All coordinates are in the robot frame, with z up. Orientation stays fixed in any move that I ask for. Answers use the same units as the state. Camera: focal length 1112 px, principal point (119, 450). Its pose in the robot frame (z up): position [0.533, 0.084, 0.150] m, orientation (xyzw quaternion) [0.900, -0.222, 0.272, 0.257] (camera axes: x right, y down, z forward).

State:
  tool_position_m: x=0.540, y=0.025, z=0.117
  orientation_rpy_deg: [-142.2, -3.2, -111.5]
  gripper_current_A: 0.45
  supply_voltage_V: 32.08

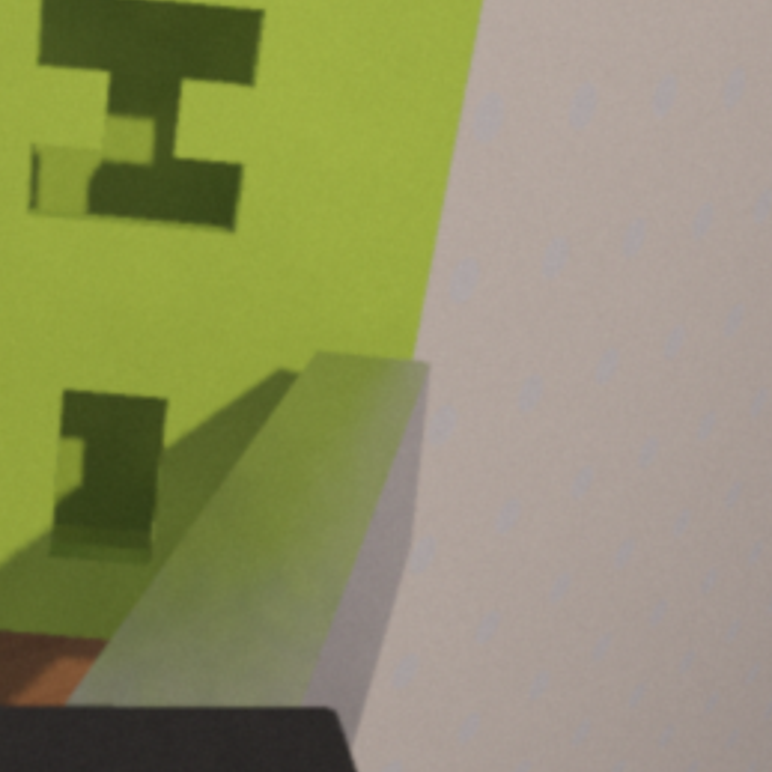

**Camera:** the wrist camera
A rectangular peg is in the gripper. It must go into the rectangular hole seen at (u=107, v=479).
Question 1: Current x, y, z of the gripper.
x=0.540, y=0.025, z=0.117
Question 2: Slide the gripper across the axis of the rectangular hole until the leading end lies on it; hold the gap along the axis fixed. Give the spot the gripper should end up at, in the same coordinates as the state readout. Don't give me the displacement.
x=0.514, y=0.026, z=0.098
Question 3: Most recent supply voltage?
32.08 V
